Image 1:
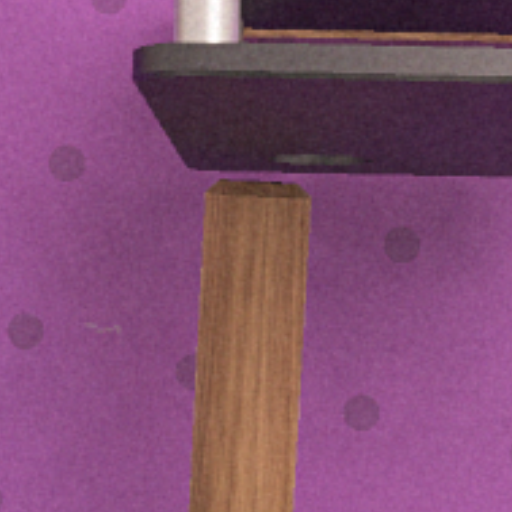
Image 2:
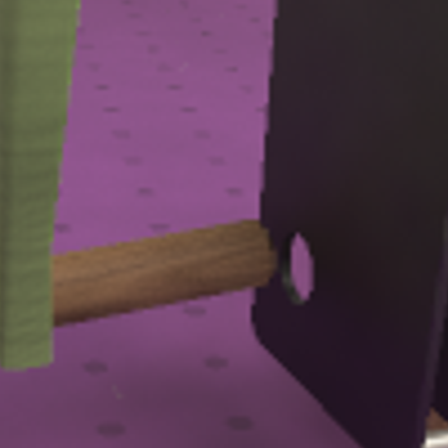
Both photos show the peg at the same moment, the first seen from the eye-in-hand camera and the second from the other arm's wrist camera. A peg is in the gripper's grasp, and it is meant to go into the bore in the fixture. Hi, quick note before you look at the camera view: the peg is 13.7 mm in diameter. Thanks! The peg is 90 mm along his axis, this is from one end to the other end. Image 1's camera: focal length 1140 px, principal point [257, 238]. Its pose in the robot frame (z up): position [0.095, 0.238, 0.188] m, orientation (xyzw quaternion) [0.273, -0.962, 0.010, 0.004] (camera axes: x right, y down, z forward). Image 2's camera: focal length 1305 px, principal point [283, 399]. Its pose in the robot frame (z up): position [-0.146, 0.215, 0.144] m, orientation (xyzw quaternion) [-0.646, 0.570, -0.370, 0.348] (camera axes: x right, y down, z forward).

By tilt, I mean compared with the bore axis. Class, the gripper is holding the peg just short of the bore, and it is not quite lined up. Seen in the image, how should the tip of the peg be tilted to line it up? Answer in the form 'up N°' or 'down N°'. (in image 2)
down 4.0°

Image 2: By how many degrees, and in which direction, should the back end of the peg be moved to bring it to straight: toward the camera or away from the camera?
4.1°, toward the camera

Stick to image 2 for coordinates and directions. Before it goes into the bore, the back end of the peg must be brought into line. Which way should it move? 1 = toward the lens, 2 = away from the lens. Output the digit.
1

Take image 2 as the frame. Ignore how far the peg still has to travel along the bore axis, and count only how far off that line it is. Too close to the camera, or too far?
Too far.

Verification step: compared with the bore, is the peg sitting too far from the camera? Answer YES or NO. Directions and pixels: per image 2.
YES
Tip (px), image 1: [259, 181]
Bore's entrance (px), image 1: [320, 160]
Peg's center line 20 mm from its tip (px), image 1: [250, 336]
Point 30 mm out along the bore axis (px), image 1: [315, 392]
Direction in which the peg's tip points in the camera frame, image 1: [0.05, -1.00, -0.08]
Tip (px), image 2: [265, 250]
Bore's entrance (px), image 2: [295, 268]
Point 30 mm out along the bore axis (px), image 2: [154, 285]
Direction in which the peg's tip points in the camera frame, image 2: [0.91, -0.22, 0.35]
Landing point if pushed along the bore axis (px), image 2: [278, 249]
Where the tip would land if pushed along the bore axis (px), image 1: [259, 158]

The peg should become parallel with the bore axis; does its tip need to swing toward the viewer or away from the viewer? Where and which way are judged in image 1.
Away

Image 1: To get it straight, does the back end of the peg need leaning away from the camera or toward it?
Toward the camera
